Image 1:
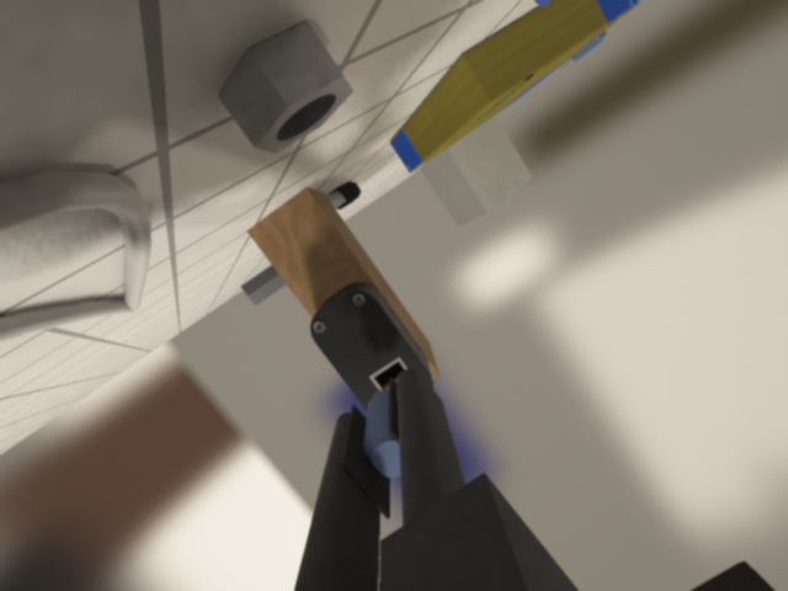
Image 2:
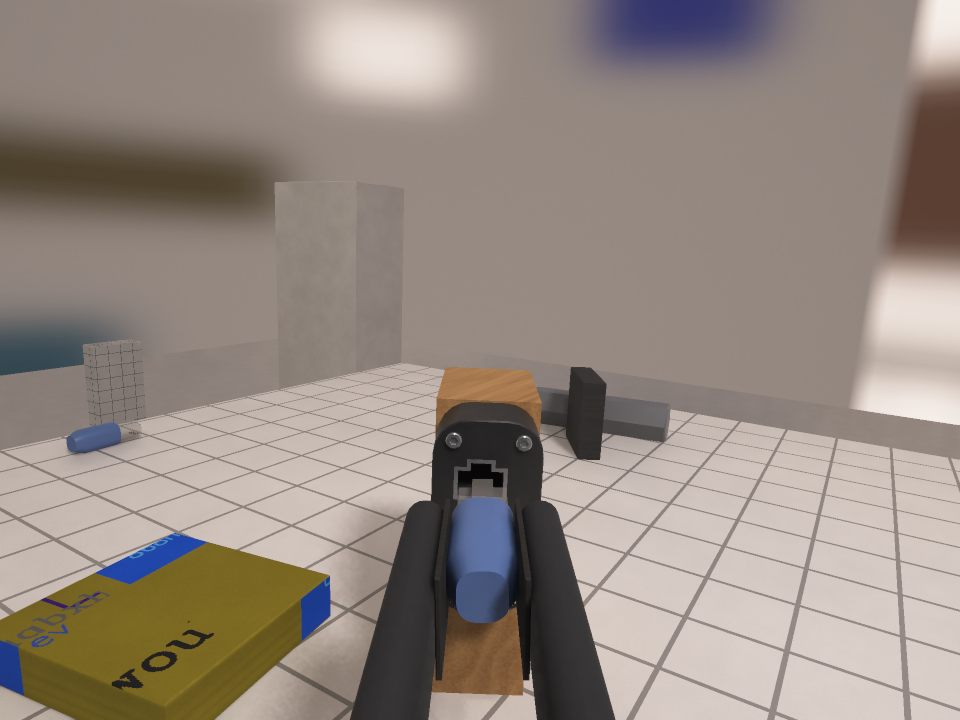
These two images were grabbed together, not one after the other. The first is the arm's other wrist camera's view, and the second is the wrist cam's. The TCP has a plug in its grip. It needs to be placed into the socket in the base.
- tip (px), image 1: [391, 391]
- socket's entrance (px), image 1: [390, 376]
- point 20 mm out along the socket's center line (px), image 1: [391, 398]
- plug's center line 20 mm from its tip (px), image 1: [391, 417]
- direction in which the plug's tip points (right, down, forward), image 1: [0.00, -0.21, 0.98]
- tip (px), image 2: [482, 500]
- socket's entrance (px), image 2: [480, 484]
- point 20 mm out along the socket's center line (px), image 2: [480, 516]
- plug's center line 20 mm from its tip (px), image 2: [482, 537]
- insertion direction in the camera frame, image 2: [0.00, -0.21, 0.98]
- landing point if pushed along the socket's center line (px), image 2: [482, 481]
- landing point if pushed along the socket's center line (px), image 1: [391, 378]
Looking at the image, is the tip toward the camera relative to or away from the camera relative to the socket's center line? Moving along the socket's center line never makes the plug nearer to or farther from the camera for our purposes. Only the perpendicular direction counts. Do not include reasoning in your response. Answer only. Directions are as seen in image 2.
toward
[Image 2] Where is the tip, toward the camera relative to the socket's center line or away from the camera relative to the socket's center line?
toward
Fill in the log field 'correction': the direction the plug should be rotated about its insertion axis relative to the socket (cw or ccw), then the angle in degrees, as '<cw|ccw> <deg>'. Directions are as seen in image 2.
cw 3
